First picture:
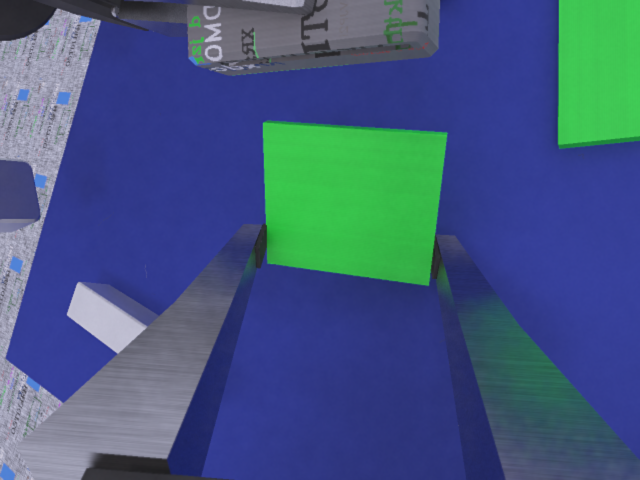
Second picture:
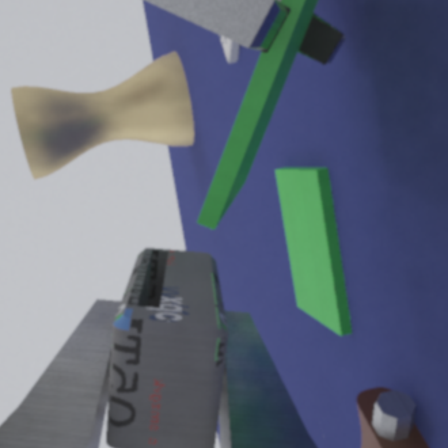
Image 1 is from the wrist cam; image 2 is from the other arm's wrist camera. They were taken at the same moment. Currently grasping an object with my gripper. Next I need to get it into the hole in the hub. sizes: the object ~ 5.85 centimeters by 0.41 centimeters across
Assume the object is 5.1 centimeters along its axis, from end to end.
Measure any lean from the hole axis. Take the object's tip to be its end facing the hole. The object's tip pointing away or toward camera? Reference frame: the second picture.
away
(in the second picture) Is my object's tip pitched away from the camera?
Yes.
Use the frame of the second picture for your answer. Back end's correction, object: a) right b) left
b
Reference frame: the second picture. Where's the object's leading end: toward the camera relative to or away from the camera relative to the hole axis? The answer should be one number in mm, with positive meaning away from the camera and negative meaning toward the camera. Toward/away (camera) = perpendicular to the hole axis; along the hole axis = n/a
8
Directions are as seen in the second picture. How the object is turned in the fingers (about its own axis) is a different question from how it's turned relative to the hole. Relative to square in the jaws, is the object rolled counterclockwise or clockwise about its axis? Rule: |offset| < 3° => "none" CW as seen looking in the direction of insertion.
Counterclockwise
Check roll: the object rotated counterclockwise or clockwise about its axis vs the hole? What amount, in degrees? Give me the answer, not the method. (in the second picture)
Clockwise, 10°
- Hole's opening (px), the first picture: (309, 56)
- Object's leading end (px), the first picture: (352, 127)
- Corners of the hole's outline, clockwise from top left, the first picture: (219, 63), (409, 43), (413, 48), (228, 66)
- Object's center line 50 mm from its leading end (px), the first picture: (346, 268)
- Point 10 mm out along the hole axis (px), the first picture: (309, 92)
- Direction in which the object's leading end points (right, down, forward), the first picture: [0.02, -0.91, -0.41]
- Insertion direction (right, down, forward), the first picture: [0.00, -0.99, -0.14]
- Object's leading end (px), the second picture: (224, 199)
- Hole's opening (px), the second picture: (155, 273)
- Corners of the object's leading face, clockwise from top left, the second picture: (231, 177), (245, 182), (214, 230), (196, 223)
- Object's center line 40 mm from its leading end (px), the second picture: (288, 36)
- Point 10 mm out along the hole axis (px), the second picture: (158, 234)
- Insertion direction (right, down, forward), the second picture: [-0.07, 0.95, 0.30]
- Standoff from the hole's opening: 19 mm
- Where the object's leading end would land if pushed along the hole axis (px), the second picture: (216, 272)
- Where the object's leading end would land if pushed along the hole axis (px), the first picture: (352, 65)
